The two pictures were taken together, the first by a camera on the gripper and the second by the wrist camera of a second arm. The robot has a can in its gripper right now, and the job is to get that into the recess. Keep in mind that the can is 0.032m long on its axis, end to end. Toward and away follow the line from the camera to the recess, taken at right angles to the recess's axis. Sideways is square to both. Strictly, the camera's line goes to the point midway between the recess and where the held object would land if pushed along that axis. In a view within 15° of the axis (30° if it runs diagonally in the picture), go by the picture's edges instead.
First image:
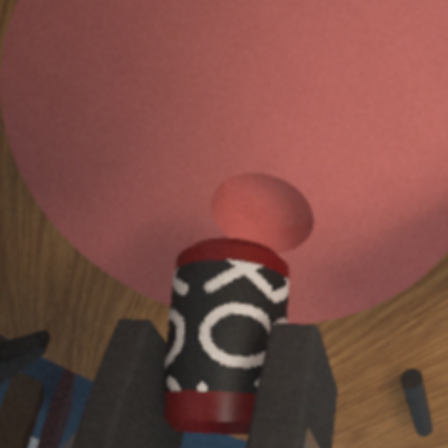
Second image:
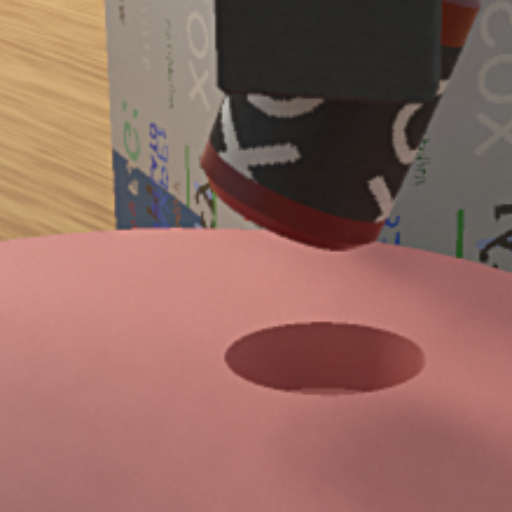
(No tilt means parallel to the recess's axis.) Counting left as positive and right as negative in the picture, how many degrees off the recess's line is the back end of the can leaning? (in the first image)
-13°
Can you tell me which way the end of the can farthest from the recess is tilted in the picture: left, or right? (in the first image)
Right
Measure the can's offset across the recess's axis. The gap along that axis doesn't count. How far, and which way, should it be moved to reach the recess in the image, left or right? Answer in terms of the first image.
2.5 mm right
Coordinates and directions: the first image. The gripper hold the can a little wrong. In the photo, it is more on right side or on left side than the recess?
Left side
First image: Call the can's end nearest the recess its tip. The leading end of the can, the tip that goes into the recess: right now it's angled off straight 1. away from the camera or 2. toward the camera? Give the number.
2
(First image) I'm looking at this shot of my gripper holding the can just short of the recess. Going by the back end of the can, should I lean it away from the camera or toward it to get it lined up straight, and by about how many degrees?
Toward the camera, 18°
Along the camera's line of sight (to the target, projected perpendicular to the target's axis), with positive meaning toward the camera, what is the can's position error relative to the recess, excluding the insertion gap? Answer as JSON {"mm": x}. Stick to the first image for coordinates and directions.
{"mm": 4.2}
